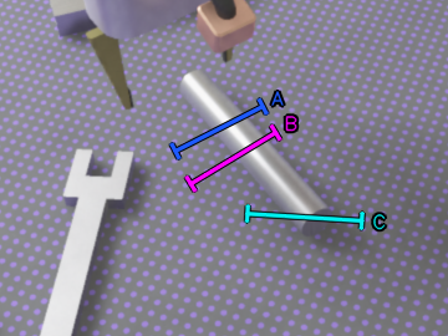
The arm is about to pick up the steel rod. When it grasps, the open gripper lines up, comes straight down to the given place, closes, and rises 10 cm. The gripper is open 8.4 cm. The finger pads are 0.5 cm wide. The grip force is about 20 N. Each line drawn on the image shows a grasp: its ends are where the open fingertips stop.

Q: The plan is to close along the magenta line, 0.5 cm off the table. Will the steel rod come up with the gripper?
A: Yes
